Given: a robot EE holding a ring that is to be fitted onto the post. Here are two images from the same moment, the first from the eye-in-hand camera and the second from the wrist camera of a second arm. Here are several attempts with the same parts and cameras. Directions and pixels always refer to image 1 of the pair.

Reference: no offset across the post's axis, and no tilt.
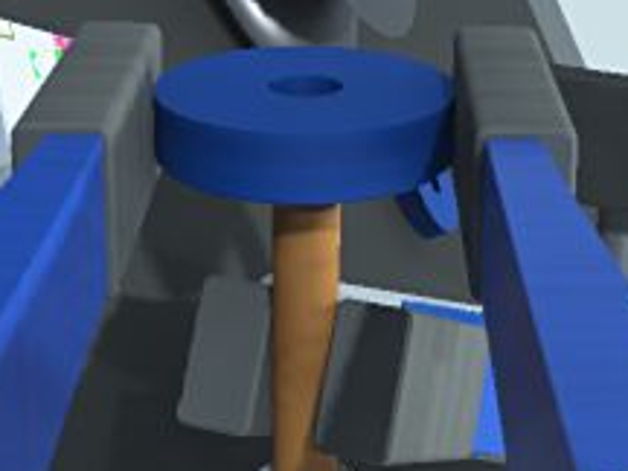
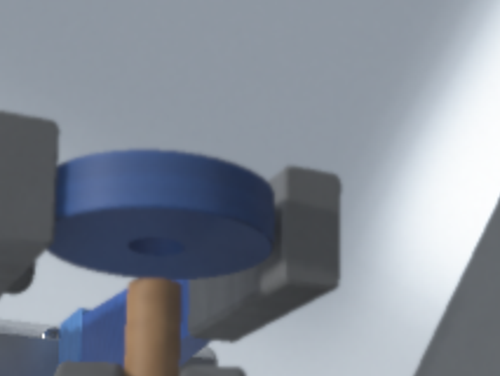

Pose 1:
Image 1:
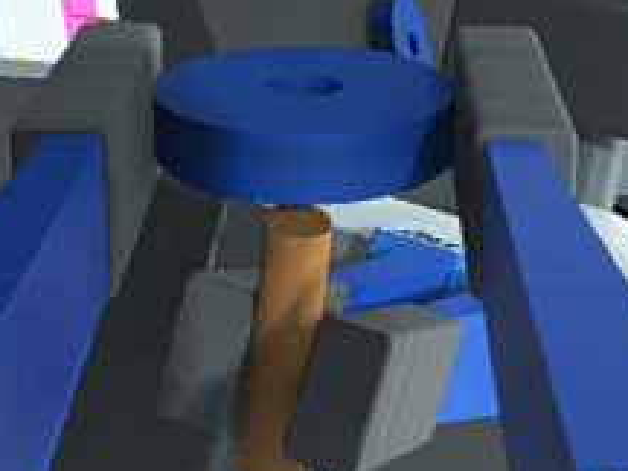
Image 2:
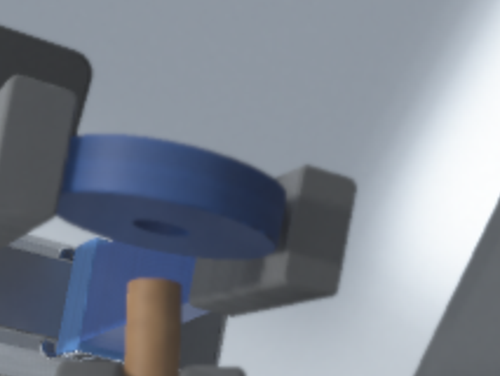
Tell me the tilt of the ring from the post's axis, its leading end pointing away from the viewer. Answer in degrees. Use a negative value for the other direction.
-9

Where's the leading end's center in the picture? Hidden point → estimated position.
x=305, y=152

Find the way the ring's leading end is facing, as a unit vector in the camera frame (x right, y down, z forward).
[-0.01, 0.95, 0.31]

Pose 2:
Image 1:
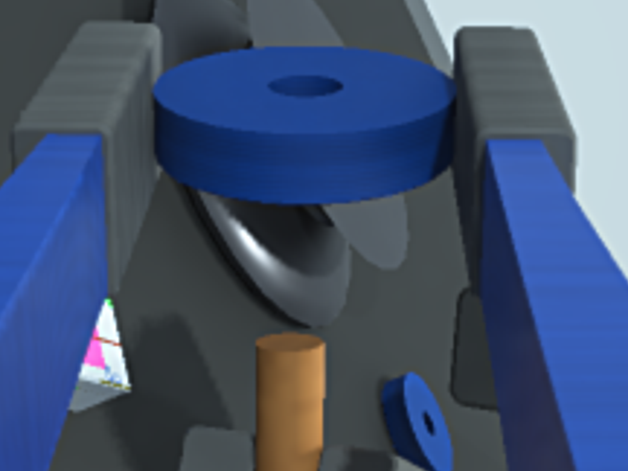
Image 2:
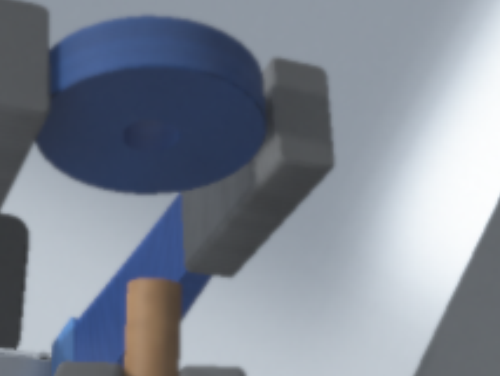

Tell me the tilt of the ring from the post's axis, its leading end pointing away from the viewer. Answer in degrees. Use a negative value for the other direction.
11

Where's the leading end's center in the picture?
x=305, y=152

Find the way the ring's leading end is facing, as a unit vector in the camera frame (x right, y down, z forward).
[-0.01, 0.95, 0.31]

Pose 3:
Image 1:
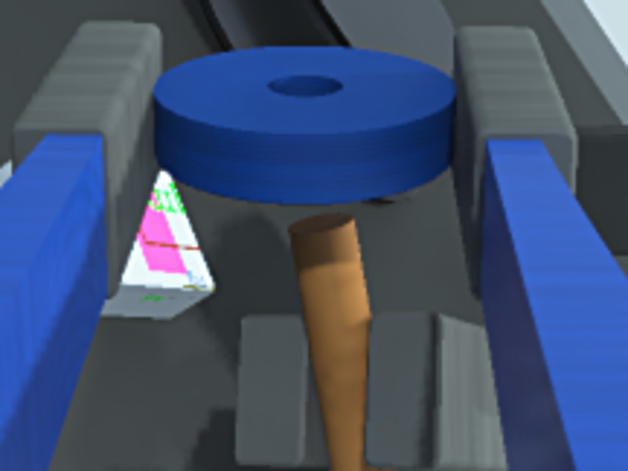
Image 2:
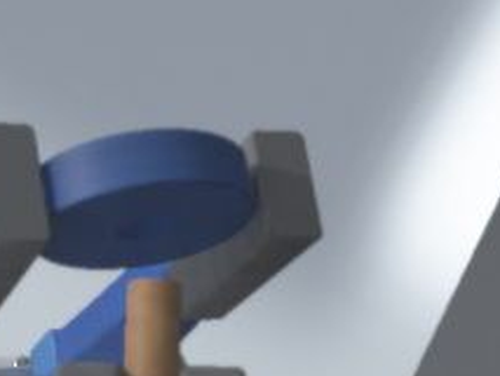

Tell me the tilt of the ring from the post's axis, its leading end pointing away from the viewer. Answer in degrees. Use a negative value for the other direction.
7

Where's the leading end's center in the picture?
x=305, y=152

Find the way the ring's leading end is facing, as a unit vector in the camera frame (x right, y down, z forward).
[-0.01, 0.95, 0.31]

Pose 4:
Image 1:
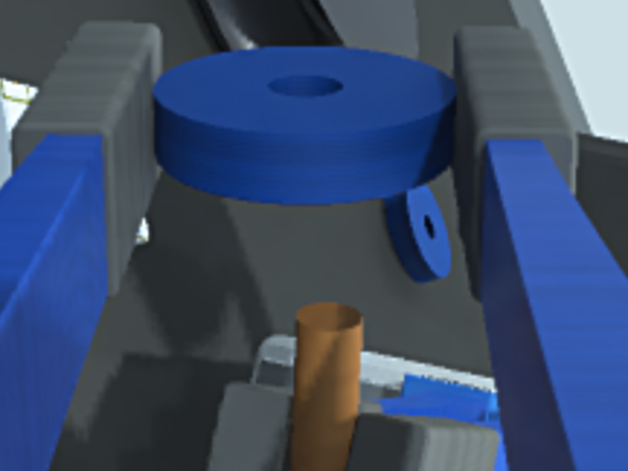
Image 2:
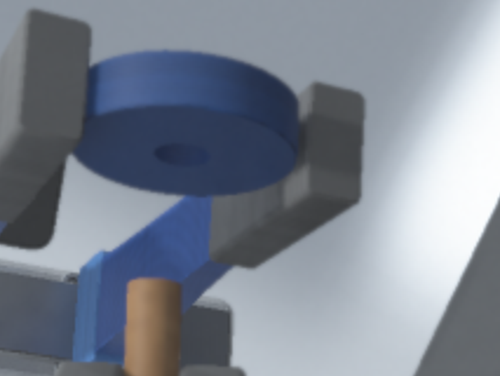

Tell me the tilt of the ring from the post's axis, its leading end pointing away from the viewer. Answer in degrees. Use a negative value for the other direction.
0

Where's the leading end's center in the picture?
x=305, y=152

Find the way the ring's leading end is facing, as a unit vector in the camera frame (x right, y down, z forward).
[-0.01, 0.95, 0.31]

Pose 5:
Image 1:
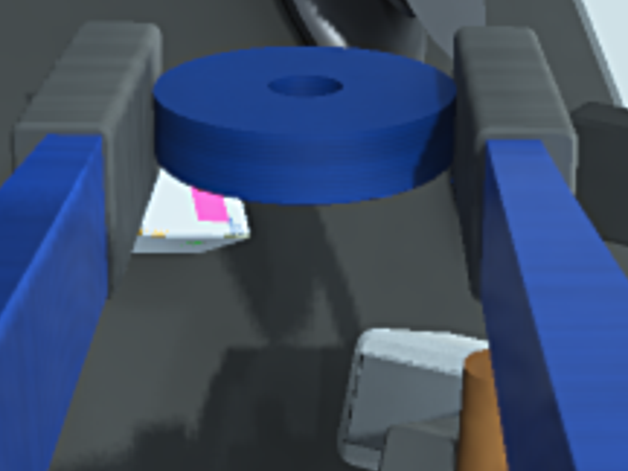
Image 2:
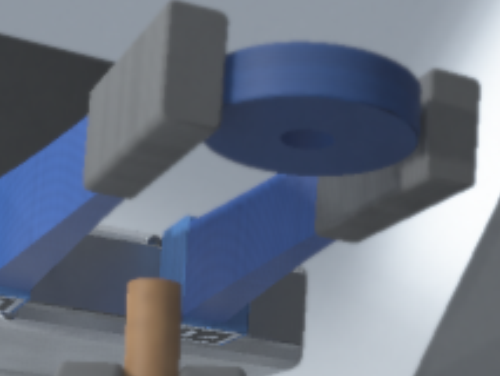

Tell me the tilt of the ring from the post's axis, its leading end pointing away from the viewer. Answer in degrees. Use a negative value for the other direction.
-3

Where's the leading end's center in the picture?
x=305, y=152

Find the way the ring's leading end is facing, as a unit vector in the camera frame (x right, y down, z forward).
[-0.01, 0.95, 0.31]
